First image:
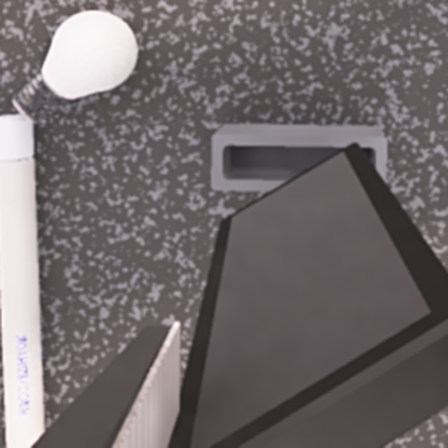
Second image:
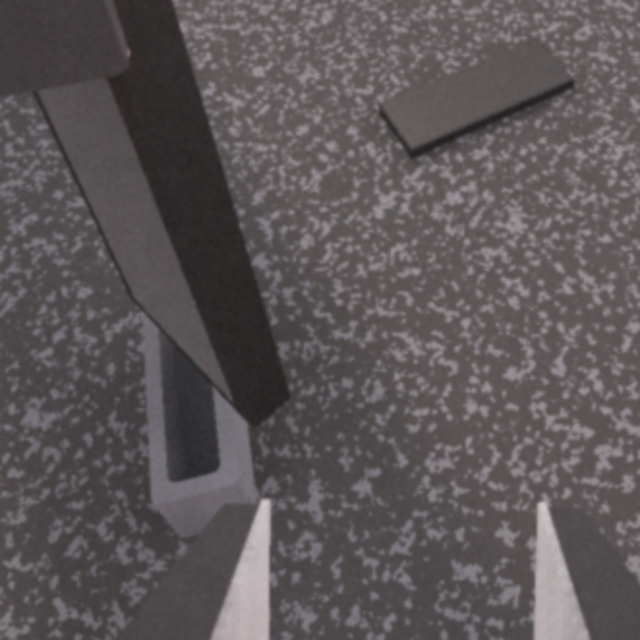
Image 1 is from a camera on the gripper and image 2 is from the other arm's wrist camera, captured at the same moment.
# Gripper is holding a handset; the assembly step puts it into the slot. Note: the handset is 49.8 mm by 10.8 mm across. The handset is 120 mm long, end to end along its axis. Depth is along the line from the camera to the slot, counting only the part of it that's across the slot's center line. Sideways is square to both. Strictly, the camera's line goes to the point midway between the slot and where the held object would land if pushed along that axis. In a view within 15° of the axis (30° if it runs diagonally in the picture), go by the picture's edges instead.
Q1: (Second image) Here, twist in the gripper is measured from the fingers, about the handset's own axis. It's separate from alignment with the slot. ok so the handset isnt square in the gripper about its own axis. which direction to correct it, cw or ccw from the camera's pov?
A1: cw

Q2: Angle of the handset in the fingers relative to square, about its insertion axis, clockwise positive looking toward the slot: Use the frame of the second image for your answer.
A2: -31°

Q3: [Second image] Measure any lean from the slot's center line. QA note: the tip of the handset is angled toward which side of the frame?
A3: Left

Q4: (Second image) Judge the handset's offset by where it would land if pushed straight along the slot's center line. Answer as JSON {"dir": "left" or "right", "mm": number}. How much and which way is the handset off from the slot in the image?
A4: {"dir": "right", "mm": 6.9}

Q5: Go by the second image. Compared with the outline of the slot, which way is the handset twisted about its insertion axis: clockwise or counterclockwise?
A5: It's twisted counterclockwise.

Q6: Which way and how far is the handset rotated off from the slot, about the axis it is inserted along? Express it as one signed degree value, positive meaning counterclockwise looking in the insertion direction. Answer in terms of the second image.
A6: +31°

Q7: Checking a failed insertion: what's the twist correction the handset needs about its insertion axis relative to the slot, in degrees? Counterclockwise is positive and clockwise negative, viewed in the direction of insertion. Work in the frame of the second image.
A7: -31°

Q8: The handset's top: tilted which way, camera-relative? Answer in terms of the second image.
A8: Away from the camera.

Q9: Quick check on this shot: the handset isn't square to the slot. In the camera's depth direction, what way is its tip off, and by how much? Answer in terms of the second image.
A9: Toward the camera, 4°

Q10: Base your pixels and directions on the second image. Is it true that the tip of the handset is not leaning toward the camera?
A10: No
